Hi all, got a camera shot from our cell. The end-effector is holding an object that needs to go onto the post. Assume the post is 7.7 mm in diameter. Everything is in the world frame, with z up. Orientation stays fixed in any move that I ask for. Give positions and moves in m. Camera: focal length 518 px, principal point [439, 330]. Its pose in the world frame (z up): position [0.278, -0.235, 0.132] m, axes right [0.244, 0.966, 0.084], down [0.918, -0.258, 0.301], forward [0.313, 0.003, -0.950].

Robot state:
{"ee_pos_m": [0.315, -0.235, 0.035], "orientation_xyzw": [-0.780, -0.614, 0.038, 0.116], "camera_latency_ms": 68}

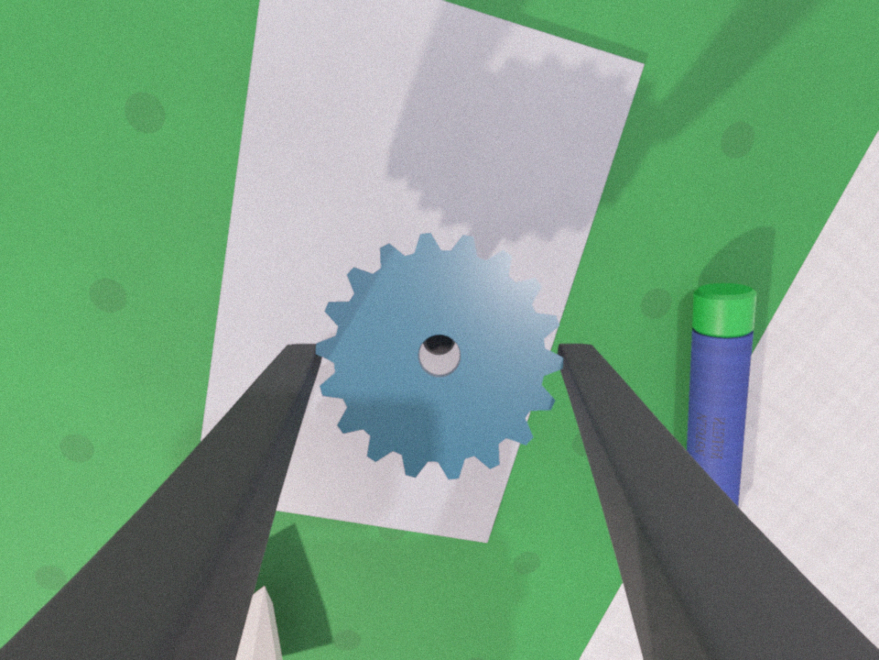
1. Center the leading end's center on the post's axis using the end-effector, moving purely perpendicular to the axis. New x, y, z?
[0.315, -0.234, 0.035]

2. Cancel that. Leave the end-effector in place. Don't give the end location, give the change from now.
[0.000, 0.000, 0.000]
